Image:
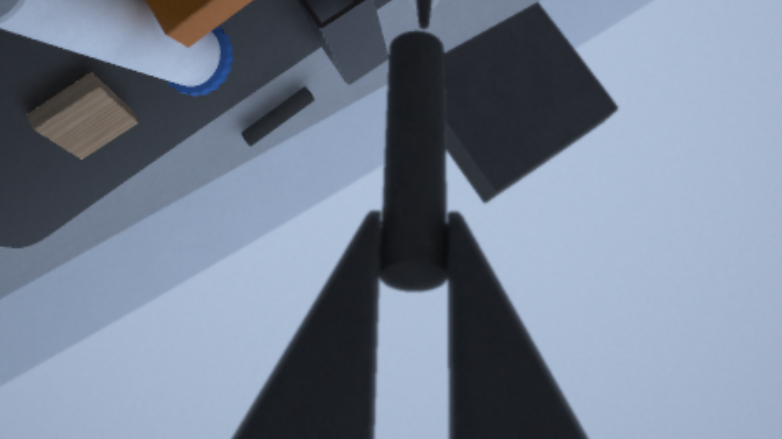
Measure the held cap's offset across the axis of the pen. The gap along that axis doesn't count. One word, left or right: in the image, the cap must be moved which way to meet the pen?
right
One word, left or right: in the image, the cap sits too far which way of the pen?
left
